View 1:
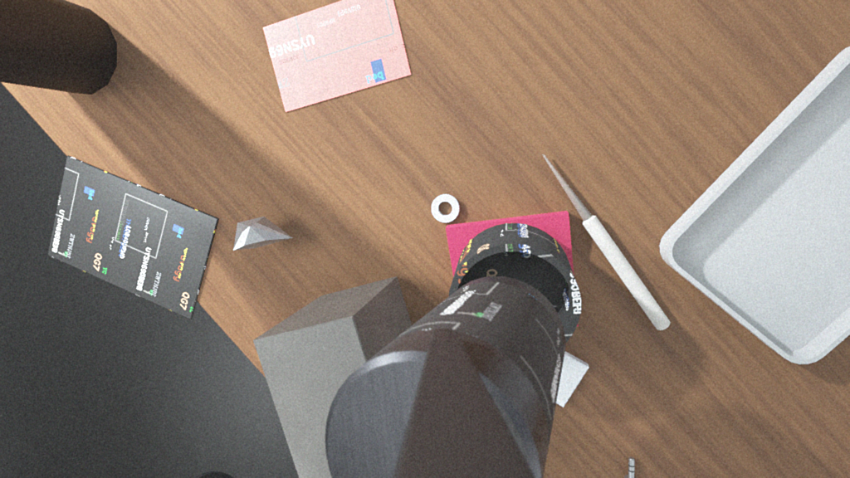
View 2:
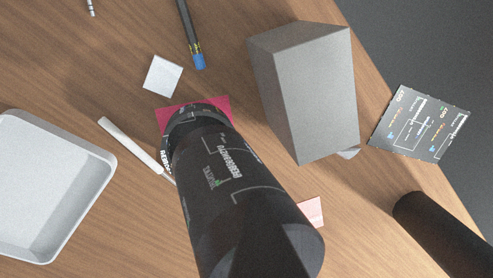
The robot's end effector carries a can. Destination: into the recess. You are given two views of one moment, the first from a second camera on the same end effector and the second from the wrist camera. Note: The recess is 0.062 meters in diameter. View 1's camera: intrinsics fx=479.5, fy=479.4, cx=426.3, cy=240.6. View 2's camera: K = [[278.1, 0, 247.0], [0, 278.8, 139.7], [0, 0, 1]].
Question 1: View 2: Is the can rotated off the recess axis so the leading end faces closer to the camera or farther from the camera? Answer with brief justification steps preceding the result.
Leading end at (211, 159)
50 mm back along its center line: (230, 198)
If it were straight, that would be at (216, 188)
The difference has a component of 13.4 px farther from the camera
At about 1.43 px/mm, that's 13.4 / 1.43 = 9.4 mm
Its rear end leans asin(9.4 / 50) = 11° that way, so its leading end points closer to the camera
So: Closer
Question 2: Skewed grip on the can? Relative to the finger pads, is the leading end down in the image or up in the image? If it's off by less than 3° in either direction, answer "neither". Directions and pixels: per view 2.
Up
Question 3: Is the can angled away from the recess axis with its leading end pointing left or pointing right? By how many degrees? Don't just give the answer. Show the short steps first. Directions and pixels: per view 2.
Leading end at (211, 159)
50 mm back along its center line: (230, 198)
If it were straight, that would be at (216, 188)
The difference has a component of 12.4 px right
At about 1.61 px/mm, that's 12.4 / 1.61 = 7.7 mm
Its rear end leans asin(7.7 / 50) = 9° that way, so its leading end points left
So: 9° left
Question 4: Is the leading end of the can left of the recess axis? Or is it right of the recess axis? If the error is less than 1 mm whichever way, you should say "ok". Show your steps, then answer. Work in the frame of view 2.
Leading end at (211, 159), recess at (201, 149)
Gap along the axis ≈ 30.9 mm
Pushed straight in, it lands at (208, 146)
Its miss has a component of 7.3 px right
Scale that way ≈ 1.14 px/mm
Offset = 7.3 / 1.14 = 6.4 mm
So: Right
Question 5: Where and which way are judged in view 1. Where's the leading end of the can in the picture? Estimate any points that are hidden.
(500, 337)
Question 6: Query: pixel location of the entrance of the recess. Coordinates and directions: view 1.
(513, 306)
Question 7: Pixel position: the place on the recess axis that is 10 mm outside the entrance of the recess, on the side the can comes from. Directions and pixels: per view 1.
(513, 314)
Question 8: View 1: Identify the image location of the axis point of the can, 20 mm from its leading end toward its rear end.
(491, 351)
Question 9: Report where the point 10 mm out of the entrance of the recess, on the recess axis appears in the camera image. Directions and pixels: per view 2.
(202, 153)
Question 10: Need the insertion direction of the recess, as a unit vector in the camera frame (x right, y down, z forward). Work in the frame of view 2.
[-0.19, -0.29, 0.94]
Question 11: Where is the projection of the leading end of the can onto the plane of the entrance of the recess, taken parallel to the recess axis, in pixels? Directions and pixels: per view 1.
(501, 309)
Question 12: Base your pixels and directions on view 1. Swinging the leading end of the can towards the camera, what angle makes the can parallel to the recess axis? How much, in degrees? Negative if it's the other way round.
+10
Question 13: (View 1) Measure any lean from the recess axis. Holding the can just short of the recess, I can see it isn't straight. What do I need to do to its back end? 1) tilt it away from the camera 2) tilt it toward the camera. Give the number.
1
